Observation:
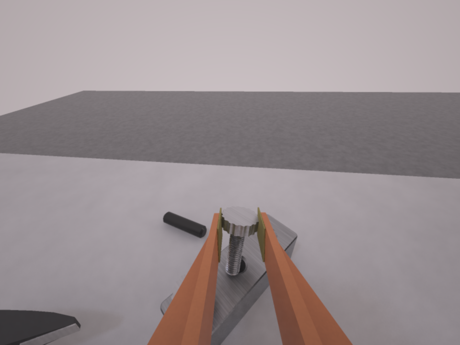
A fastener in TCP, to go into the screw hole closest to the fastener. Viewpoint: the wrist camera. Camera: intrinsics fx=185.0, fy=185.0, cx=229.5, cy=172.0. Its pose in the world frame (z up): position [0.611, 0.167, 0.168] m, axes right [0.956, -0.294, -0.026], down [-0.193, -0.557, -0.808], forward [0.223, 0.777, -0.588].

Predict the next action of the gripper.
Swing the fastener's rear end 8° left and 19° toward the camera, pivoting on its bottom. Shift the fastener 4.3 mm right and 5.1 mm away from the camera. Then slide it straight in.
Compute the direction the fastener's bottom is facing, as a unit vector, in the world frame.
[-0.23, -0.27, -0.94]
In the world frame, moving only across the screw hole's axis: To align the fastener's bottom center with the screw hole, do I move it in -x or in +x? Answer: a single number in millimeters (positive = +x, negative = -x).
5.6
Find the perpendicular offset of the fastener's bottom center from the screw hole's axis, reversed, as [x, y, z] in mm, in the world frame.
[5.6, 3.6, 0.0]
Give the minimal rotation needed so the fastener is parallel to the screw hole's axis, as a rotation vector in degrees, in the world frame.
[16, -14, 0]
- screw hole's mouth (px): (238, 264)
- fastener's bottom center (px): (232, 270)
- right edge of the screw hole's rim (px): (245, 264)
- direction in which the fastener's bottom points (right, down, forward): [-0.12, 0.95, 0.29]
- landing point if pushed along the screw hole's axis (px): (232, 271)
